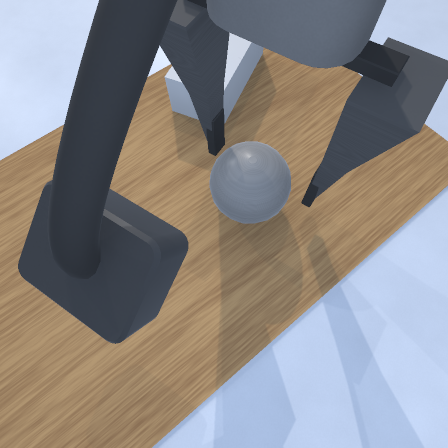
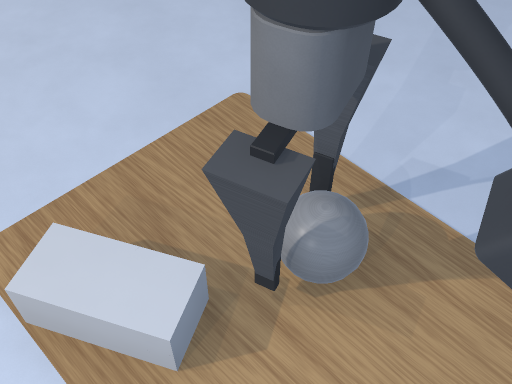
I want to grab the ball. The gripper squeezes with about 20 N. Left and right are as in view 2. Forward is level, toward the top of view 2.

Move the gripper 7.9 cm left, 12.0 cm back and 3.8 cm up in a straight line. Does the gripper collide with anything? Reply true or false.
true
